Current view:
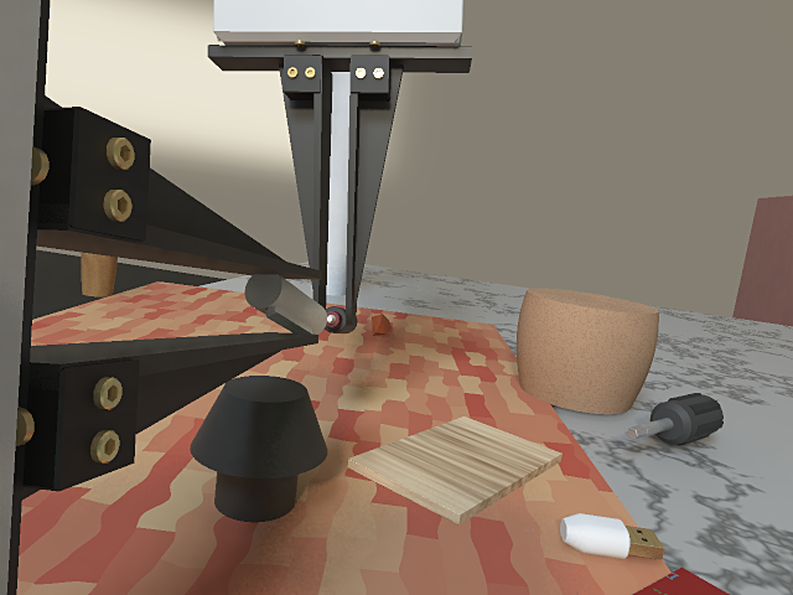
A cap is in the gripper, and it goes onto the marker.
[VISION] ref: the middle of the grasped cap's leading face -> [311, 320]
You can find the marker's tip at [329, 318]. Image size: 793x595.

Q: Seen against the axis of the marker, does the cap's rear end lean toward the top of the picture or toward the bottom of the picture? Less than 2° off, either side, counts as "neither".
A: Up

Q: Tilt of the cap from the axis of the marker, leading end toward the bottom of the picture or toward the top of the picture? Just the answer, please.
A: Down

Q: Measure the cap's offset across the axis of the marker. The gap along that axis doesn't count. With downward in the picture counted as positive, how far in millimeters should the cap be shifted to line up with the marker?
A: -2.1 mm

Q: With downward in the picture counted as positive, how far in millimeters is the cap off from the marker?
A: +2.1 mm

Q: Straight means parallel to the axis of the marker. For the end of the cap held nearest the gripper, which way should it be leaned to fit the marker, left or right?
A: right

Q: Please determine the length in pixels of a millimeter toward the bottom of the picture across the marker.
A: 2.2

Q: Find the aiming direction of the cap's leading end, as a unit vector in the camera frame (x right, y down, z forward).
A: [0.29, 0.32, 0.90]

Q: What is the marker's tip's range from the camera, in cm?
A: 26.9 cm

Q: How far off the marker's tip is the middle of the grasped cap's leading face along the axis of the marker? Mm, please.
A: Unclear from nearly end-on: about 53 to 81 mm. A look from the side would help.

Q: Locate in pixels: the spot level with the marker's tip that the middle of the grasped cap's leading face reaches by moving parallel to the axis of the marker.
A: [336, 323]

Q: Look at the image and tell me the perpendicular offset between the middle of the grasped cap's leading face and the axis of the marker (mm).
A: 3.6
